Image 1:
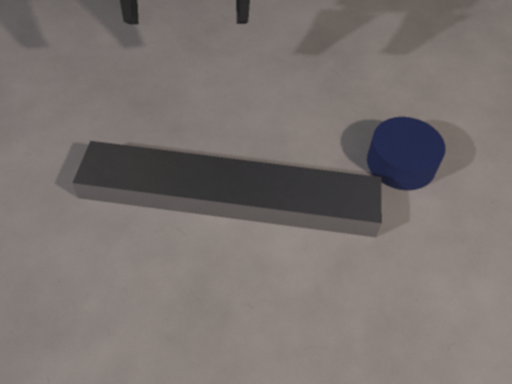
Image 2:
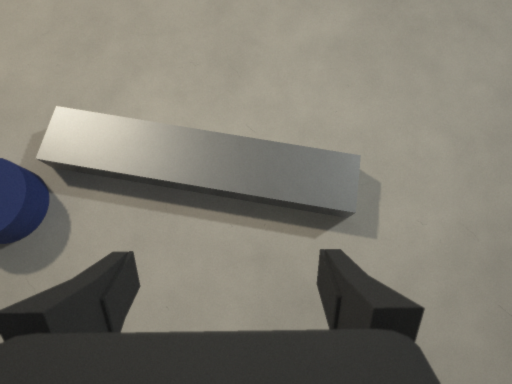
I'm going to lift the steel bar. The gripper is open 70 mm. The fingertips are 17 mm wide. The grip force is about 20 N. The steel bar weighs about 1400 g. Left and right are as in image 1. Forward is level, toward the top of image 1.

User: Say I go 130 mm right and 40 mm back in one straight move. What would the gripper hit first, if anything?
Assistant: Nothing
